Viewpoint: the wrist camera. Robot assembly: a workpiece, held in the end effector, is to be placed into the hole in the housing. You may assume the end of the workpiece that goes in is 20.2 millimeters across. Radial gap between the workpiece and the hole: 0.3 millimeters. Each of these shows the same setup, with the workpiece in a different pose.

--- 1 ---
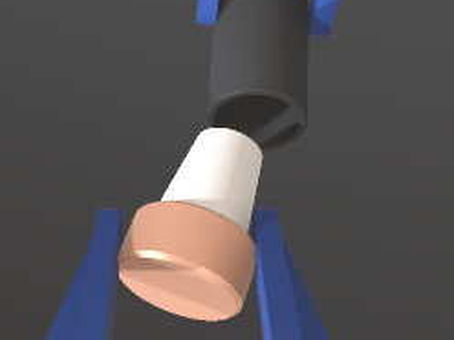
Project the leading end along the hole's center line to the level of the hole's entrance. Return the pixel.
[231, 119]
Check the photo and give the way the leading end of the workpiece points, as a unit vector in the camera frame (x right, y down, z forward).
[0.33, -0.83, 0.45]

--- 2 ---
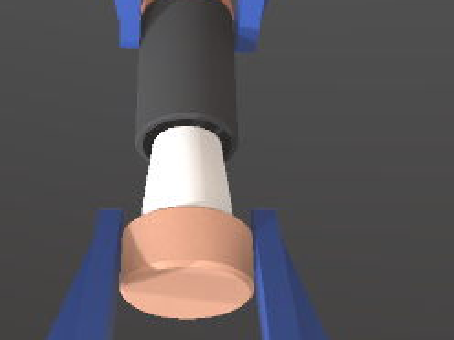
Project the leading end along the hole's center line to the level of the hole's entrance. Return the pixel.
[186, 145]
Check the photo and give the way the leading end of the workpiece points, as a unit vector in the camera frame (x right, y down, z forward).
[0.01, -0.87, 0.49]

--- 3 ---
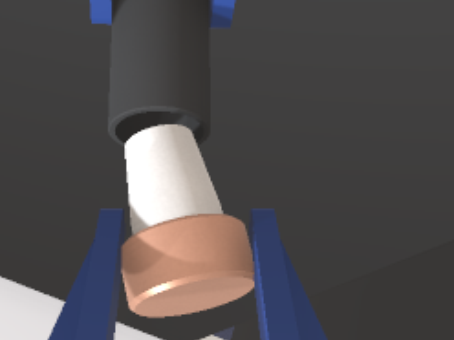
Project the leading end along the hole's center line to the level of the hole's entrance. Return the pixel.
[158, 128]
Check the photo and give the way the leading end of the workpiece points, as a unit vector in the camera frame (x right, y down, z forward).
[-0.21, -0.92, 0.33]

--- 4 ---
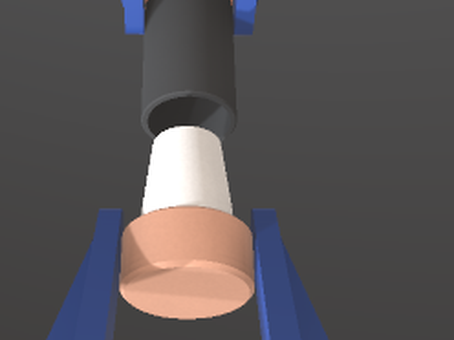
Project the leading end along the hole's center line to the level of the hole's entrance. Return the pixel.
[186, 103]
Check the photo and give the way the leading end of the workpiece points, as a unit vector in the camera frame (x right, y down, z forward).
[0.01, -0.87, 0.49]

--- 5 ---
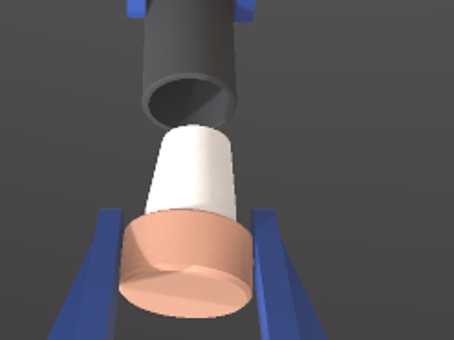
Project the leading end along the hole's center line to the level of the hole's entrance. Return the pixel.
[195, 84]
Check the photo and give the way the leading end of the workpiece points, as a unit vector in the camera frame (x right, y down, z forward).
[0.08, -0.89, 0.45]

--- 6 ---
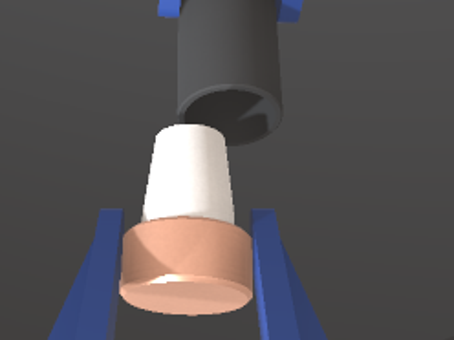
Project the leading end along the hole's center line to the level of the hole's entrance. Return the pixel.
[190, 129]
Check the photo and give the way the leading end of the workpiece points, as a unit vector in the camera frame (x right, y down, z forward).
[0.03, -0.93, 0.36]

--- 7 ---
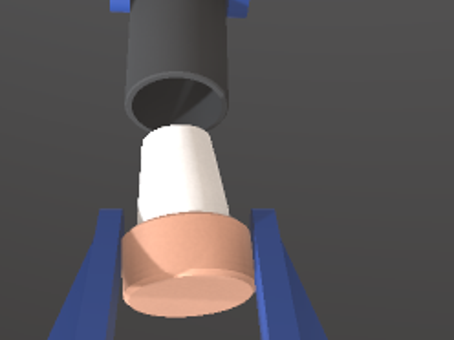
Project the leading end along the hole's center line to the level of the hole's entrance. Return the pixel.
[176, 120]
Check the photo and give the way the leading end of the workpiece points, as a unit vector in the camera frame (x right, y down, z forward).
[-0.08, -0.91, 0.41]

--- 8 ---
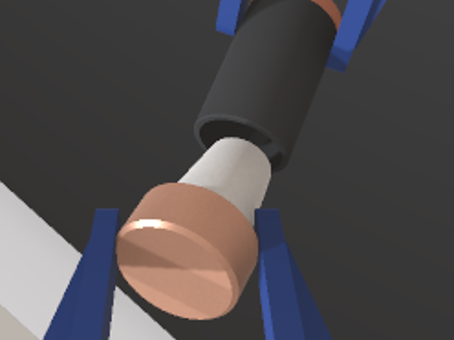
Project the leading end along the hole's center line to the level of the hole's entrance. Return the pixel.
[245, 151]
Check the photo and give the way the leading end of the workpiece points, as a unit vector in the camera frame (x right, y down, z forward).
[0.42, -0.65, 0.64]
